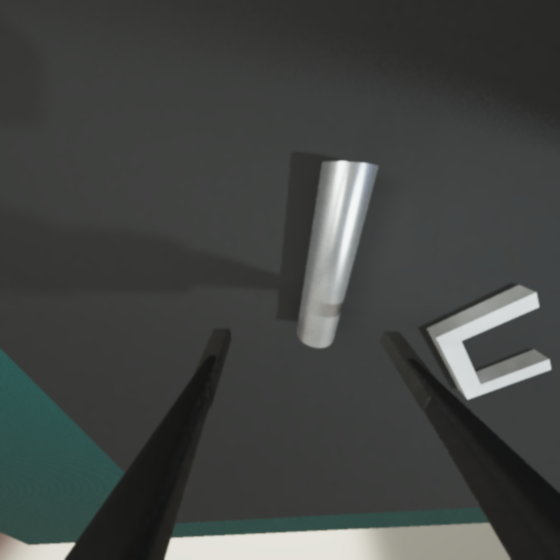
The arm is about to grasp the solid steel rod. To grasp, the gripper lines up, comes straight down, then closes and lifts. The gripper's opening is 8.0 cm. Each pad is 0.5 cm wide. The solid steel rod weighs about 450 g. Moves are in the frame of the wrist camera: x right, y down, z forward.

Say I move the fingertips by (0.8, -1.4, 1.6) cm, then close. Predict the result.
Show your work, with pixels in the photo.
Open fingertips: (249, 303) and (380, 306)
Their height above the table: 2.2 cm
Way in: clear.
The fingers overlap it by 0.4 cm from their tips.
They meet a corner or a slope.
That's too steep for friction to hold.
Answer: It slips out of the fingers as they lift.

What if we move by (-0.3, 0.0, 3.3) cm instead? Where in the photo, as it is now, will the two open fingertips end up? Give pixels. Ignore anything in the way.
(238, 321) and (353, 323)

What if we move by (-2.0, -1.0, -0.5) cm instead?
(188, 317) and (346, 319)
